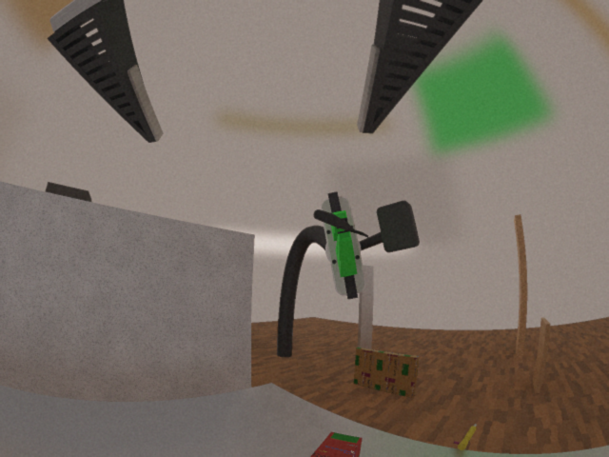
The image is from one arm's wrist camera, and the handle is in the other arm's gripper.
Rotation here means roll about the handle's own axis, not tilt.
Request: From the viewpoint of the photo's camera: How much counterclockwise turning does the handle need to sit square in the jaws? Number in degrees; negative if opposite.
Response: +31

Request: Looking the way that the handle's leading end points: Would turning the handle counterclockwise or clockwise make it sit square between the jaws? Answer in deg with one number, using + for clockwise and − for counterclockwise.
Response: +31
